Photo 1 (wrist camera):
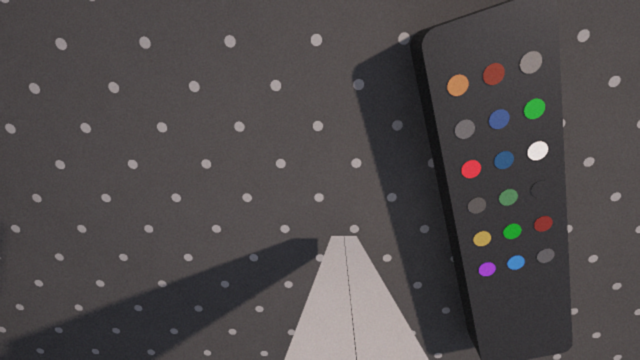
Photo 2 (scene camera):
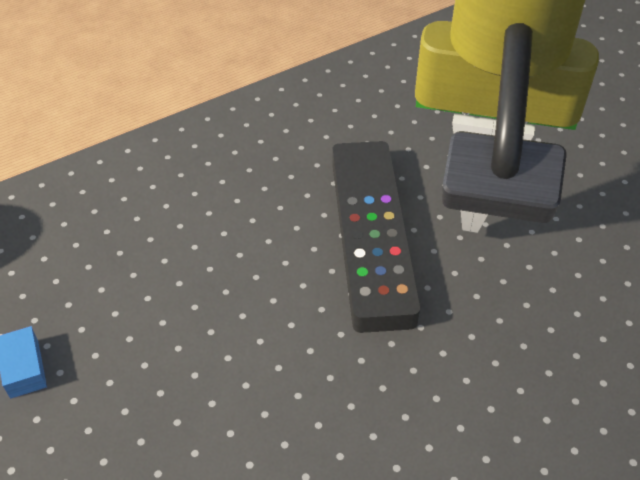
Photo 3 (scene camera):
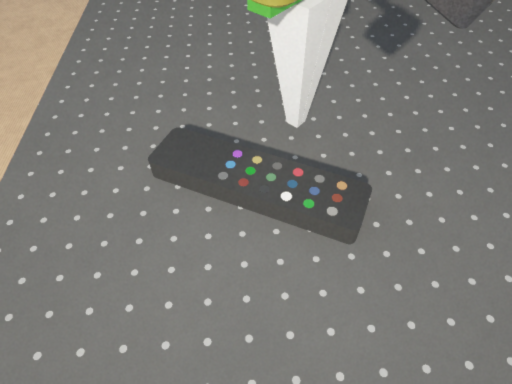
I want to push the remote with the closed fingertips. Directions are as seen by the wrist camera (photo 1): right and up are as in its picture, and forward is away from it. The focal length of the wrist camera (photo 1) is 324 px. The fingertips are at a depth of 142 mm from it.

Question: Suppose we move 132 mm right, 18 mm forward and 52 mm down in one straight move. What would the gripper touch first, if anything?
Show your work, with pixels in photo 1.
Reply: Path of the gripper's tip: (343, 244) to (607, 343)
Height above the table: 12 mm to 12 mm
After 54 mm, a finger hits the remote at (467, 281).
Answer: The remote

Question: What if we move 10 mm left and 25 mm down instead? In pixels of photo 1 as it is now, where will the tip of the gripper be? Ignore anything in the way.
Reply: (321, 302)
